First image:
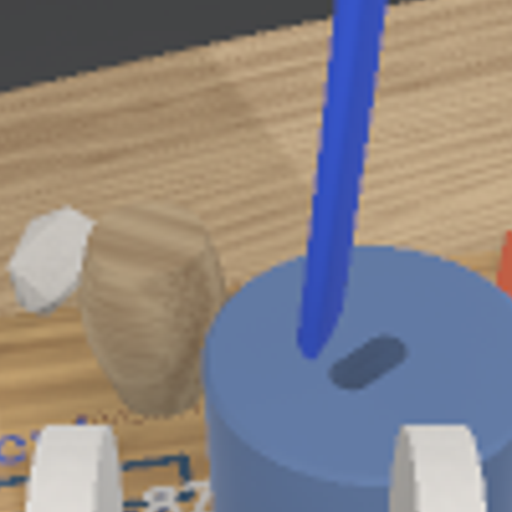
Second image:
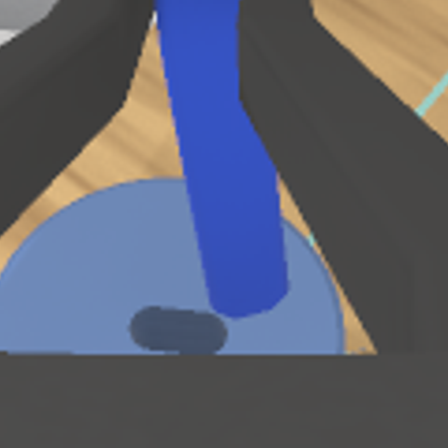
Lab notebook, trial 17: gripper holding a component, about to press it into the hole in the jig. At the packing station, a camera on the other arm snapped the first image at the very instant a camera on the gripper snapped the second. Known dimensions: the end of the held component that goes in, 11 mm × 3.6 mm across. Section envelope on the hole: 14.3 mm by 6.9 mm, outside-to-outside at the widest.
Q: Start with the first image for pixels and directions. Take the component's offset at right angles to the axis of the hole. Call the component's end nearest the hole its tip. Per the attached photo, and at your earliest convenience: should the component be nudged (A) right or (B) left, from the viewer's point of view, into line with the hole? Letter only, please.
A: A
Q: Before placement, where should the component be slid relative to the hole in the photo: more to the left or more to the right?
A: It should be slid more to the right.
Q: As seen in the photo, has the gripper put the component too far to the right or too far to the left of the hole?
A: It has put it too far to the left.
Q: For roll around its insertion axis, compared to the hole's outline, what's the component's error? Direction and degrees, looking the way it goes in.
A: Counterclockwise 23°
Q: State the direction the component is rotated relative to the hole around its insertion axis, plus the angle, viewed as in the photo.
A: counterclockwise, 23°
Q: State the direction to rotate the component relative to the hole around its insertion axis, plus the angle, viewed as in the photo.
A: clockwise, 23°
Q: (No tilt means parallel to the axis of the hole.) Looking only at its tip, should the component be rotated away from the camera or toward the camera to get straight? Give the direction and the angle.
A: Toward the camera, 4°
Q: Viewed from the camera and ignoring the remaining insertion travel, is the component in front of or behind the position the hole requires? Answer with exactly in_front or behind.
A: in_front
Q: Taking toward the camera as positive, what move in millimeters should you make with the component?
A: -8.5 mm
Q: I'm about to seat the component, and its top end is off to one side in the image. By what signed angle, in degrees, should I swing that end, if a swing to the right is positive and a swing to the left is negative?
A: -5°
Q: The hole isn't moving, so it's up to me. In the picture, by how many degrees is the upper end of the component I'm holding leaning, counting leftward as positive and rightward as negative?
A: -5°
